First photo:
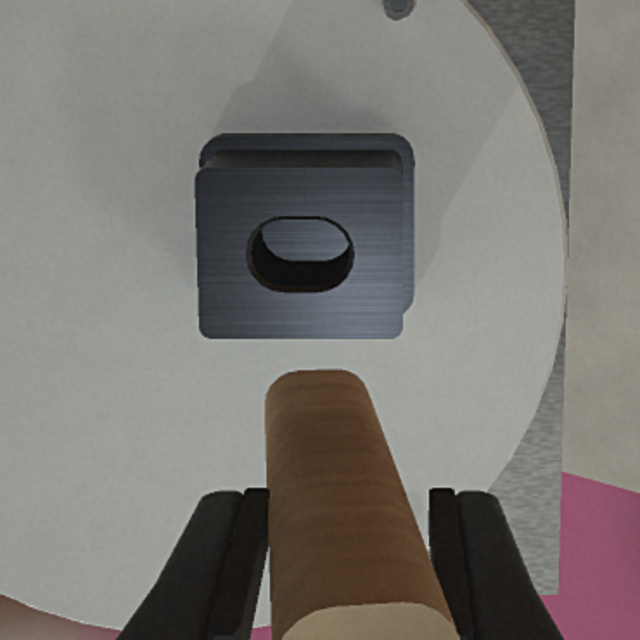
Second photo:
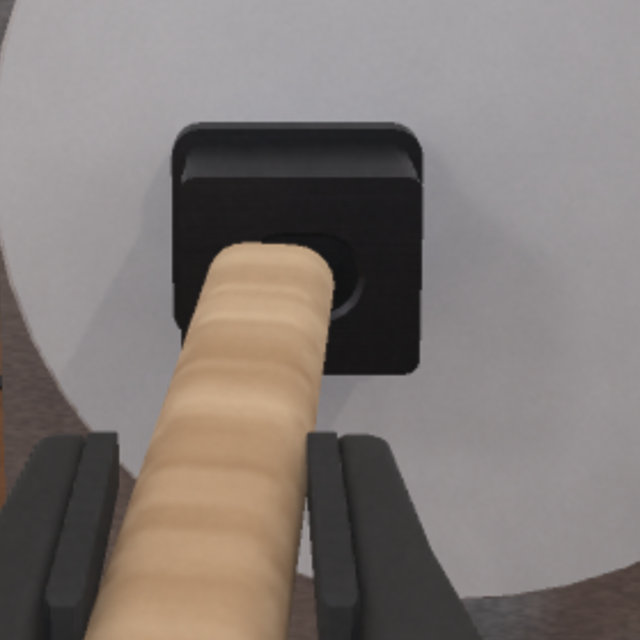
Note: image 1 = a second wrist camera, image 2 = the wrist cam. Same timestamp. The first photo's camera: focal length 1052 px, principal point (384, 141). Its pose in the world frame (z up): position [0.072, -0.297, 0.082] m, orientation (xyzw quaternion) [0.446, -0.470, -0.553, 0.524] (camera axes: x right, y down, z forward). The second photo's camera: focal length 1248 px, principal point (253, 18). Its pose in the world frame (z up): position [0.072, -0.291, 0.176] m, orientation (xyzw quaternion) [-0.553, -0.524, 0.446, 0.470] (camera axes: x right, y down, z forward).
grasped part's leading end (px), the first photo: (317, 403)
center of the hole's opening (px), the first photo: (300, 254)
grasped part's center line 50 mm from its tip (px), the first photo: (360, 621)
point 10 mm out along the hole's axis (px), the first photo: (294, 274)
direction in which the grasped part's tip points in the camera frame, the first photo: [-0.12, -0.06, 0.99]
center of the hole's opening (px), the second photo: (301, 277)
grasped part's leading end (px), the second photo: (270, 281)
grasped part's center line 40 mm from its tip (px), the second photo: (205, 559)
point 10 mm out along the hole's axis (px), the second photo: (304, 309)
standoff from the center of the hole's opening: 28.0 mm
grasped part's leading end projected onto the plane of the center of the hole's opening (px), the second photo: (267, 195)
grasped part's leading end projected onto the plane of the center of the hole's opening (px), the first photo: (329, 324)
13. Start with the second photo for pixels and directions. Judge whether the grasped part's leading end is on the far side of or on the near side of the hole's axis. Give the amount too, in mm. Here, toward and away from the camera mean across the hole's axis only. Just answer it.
near side, 10.5 mm
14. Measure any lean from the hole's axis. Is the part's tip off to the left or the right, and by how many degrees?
The right, 7.5°
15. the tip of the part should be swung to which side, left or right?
left
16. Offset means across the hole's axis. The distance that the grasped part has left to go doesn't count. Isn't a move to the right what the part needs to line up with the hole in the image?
Yes
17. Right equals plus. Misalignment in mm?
-3.3 mm
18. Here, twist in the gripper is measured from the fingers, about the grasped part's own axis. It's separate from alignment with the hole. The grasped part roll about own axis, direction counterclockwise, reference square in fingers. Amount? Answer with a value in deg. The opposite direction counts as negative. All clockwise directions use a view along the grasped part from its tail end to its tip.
0.4
